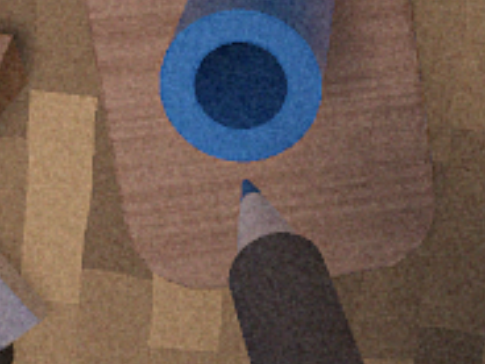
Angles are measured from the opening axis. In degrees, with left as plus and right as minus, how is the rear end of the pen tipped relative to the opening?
-15°

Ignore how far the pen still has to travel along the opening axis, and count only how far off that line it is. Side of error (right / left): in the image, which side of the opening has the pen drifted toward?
Right

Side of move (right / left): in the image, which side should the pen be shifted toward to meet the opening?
Left

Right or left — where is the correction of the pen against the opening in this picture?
Left
